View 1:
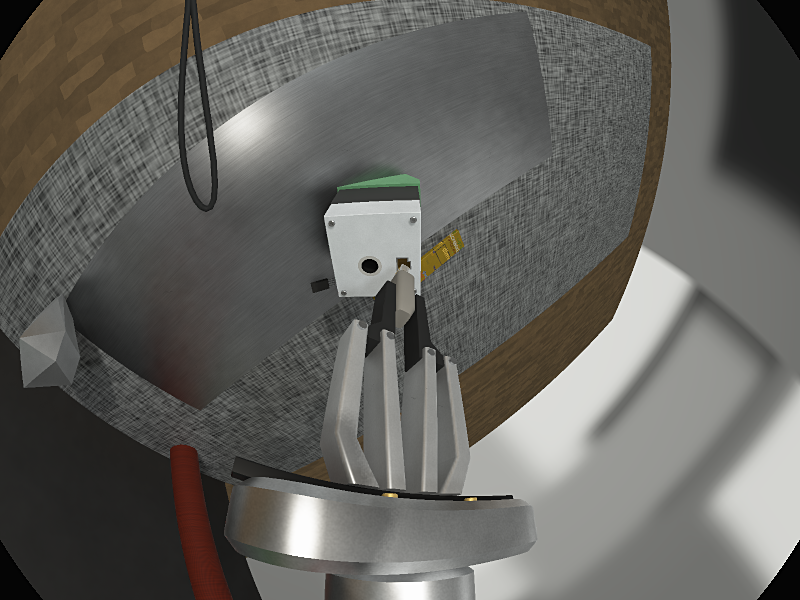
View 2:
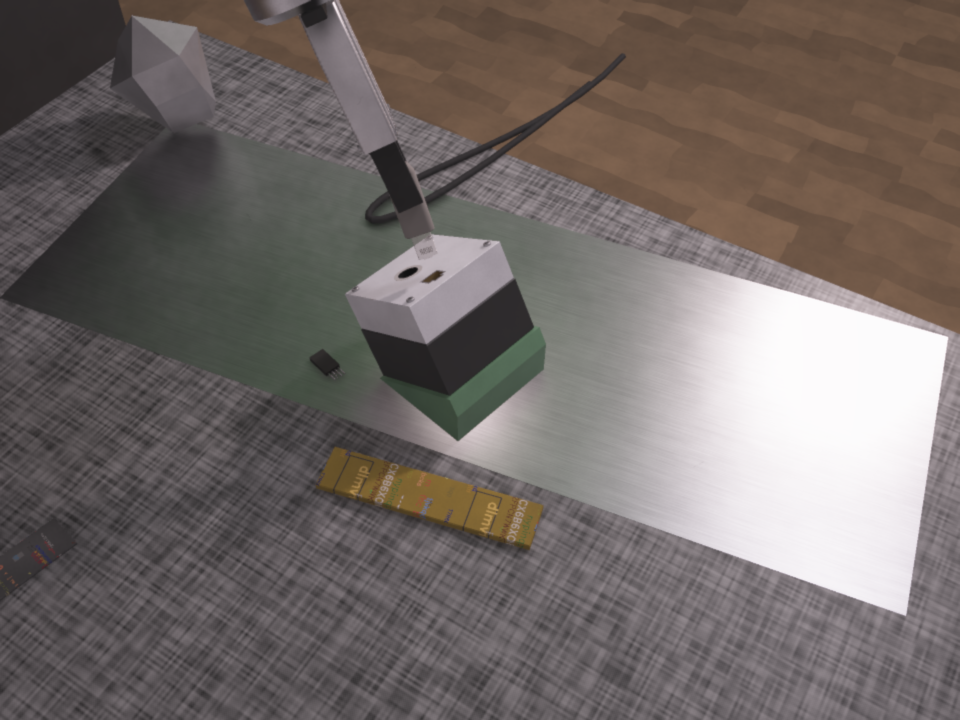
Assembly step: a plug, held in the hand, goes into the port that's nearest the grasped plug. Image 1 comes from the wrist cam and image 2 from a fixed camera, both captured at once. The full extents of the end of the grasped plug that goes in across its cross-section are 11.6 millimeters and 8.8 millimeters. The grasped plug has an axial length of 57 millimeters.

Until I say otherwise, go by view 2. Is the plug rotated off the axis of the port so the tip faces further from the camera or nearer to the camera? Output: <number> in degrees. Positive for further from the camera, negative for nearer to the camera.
-3
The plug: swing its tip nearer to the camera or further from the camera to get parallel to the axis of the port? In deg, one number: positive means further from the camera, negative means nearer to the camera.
3
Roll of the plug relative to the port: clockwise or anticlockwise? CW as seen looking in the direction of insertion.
clockwise
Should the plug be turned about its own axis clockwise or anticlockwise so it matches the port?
anticlockwise
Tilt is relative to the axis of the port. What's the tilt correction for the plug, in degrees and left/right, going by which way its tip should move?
4° right
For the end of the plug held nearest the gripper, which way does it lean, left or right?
right
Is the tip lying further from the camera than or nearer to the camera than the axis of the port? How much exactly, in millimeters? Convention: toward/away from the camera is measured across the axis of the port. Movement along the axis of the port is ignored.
1.6 mm further
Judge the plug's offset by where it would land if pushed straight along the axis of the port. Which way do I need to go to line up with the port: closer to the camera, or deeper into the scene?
Closer to the camera.
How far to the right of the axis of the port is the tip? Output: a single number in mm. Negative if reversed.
2.4
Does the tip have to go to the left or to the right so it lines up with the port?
left
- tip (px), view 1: [401, 271]
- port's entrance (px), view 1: [402, 265]
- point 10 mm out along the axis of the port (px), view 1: [402, 272]
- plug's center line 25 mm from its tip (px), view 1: [401, 289]
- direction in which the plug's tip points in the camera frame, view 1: [0.03, -0.57, 0.82]
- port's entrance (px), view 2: [432, 276]
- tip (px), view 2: [428, 255]
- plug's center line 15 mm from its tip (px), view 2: [419, 232]
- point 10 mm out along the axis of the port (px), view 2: [426, 262]
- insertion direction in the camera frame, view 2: [0.35, 0.82, 0.46]
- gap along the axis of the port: 12.9 mm
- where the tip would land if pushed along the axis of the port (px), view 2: [436, 274]
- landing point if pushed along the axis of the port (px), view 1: [402, 262]
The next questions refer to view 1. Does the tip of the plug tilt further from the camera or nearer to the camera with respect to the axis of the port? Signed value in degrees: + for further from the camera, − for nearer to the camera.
5
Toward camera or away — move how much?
2.9 mm away from the camera.
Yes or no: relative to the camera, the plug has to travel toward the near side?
No
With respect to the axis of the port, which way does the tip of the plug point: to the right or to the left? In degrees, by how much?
1° right
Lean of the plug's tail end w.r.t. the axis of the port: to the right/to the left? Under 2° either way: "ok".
ok
